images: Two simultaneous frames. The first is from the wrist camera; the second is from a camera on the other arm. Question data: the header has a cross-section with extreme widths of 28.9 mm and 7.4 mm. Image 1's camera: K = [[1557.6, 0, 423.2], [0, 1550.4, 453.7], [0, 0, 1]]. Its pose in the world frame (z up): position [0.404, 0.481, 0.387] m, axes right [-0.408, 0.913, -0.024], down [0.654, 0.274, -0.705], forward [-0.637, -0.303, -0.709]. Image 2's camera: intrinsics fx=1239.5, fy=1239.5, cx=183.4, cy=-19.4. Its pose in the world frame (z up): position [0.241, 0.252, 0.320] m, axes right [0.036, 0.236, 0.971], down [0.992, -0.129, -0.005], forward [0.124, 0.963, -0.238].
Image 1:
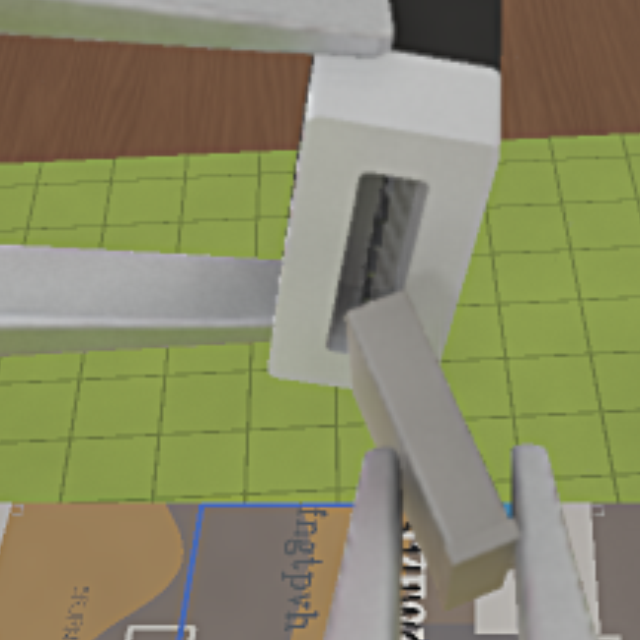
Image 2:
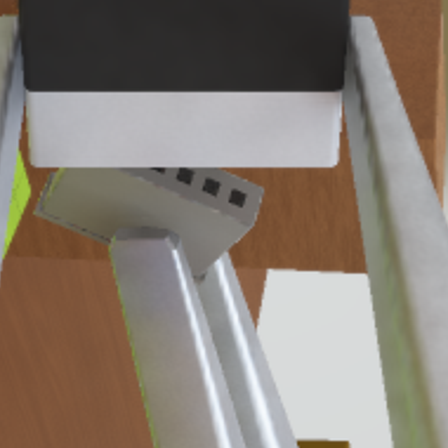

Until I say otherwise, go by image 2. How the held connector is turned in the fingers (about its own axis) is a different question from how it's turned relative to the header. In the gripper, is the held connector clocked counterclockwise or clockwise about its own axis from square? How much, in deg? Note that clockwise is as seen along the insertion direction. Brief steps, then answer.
Across its leading end, its midline runs from [83, 131] to [259, 207]
Square in the fingers, that would run from [84, 127] to [258, 211]
So it's rolled about 3° clockwise
Answer: 3° clockwise
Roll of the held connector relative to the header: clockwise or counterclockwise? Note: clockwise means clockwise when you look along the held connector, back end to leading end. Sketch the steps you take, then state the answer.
Across its leading end, its midline runs from [83, 131] to [259, 207]
Matched to the header, that would run from [77, 152] to [263, 187]
So it's rolled about 14° counterclockwise
Answer: Counterclockwise
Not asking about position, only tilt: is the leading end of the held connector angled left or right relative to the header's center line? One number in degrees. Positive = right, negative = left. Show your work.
Leading end at [172, 169]
20 mm back along its center line: [136, 214]
If it were straight, that would be at [172, 273]
The difference has a component of 36.5 px left
At about 6.41 px/mm, that's 36.5 / 6.41 = 5.7 mm
Its back end leans asin(5.7 / 20) = 17° that way, so its leading end points right
Answer: 17
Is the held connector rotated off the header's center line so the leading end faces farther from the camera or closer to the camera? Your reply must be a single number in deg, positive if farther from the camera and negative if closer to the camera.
-30
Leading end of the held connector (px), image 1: [376, 344]
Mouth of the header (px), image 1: [374, 271]
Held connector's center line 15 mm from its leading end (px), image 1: [430, 467]
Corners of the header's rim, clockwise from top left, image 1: [360, 170], [430, 182], [386, 359], [324, 350]
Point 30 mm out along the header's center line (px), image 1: [356, 487]
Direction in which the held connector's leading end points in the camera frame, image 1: [-0.39, -0.89, 0.22]
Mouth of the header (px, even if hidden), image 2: [183, 123]
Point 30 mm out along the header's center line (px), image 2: [183, 282]
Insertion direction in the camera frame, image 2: [0.00, -0.87, -0.49]
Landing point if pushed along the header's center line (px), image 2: [171, 118]
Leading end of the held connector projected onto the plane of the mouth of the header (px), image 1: [381, 283]
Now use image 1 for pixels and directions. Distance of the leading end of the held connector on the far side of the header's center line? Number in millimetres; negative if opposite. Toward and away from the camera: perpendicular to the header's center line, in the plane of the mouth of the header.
1.8
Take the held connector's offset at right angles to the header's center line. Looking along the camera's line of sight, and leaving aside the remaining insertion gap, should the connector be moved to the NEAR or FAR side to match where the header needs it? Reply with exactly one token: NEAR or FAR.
NEAR
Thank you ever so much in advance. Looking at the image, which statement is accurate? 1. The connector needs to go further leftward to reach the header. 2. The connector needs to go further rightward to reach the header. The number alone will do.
1
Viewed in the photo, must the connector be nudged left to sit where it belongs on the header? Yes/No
Yes
